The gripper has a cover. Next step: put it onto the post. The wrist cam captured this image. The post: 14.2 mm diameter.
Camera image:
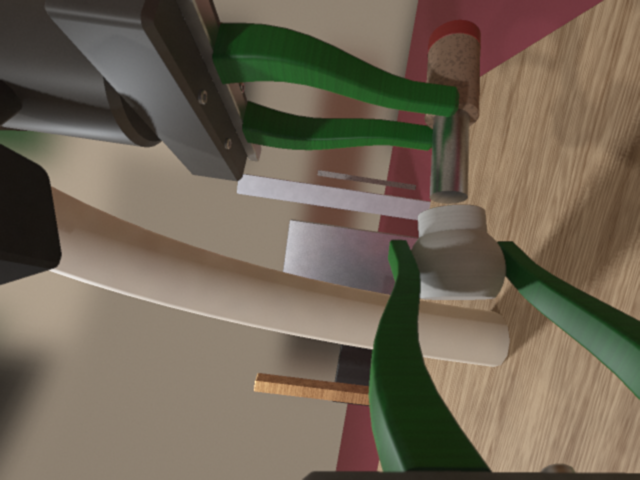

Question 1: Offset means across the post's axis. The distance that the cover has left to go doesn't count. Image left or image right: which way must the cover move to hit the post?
Image left

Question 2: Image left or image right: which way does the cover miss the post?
Image right

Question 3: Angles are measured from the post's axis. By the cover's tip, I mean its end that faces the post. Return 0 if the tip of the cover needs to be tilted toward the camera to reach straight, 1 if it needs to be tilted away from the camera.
1

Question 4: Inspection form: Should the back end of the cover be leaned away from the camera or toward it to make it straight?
The back end should be leaned 2° toward the camera.

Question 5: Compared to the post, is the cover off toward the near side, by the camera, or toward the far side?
Toward the far side, 4.2 mm.

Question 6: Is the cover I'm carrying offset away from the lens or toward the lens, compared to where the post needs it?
It's offset away from the lens.

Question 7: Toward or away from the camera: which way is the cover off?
Away from the camera

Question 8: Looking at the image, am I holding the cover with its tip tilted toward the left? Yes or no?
Yes
